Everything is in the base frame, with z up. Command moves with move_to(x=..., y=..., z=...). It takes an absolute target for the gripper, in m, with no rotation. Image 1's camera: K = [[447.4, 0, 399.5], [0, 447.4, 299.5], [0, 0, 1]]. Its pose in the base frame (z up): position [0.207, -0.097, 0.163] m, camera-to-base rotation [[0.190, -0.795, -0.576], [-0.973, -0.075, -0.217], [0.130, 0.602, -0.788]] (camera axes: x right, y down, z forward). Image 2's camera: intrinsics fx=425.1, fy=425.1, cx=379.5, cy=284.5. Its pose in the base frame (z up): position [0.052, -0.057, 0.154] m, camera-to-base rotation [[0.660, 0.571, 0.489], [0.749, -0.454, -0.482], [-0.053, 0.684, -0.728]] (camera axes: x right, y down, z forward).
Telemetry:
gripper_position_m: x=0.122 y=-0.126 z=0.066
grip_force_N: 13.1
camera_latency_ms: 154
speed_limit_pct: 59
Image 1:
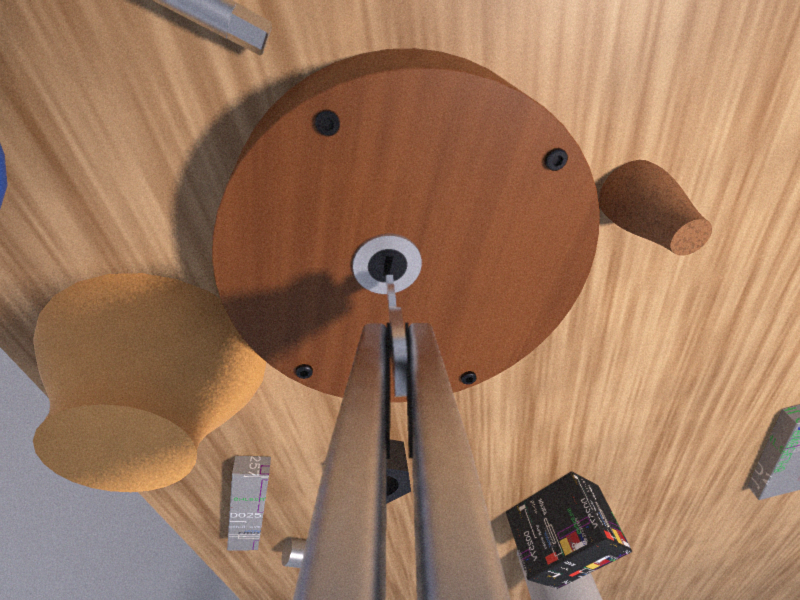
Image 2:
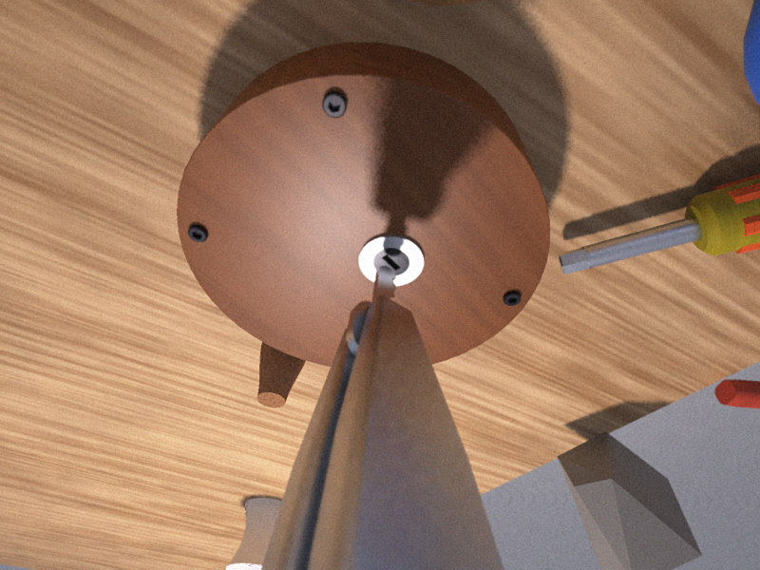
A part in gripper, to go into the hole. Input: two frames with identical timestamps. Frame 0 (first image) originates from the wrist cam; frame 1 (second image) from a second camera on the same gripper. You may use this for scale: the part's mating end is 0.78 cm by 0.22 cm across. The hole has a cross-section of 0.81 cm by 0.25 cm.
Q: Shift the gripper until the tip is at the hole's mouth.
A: move_to(x=0.124, y=-0.126, z=0.061)
